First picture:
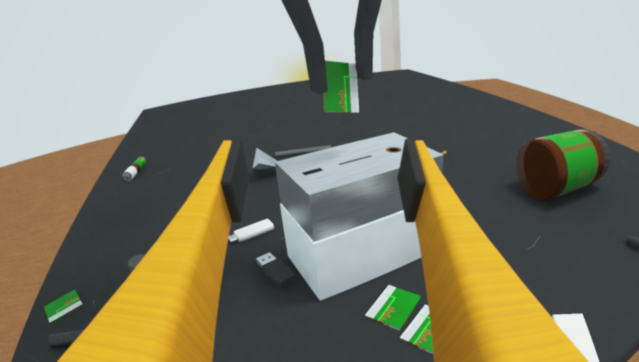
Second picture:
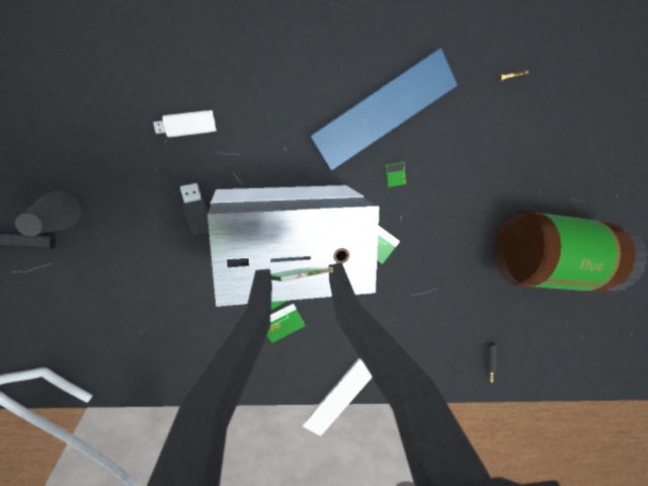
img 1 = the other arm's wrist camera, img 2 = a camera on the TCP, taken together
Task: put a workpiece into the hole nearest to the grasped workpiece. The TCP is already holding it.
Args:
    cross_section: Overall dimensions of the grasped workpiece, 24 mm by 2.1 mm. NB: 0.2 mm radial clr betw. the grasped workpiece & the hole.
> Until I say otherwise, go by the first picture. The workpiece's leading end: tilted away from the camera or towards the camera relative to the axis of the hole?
Towards
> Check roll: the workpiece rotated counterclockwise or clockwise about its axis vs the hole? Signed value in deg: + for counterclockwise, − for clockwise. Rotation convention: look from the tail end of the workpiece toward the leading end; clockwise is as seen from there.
4
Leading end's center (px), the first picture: (341, 112)
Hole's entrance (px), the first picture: (355, 160)
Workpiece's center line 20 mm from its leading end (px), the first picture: (340, 80)
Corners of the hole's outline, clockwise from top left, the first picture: (338, 163), (370, 155), (372, 156), (339, 165)
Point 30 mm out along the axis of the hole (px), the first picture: (353, 115)
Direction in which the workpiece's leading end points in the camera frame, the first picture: [0.05, 1.00, 0.08]
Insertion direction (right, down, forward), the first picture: [0.07, 0.89, 0.45]
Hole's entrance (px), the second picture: (291, 259)
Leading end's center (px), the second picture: (287, 272)
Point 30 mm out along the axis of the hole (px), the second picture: (297, 278)
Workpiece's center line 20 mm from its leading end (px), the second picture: (299, 273)
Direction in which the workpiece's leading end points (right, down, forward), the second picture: [-0.36, 0.05, 0.93]
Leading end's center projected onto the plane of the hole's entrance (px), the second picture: (281, 252)
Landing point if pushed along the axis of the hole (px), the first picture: (344, 159)
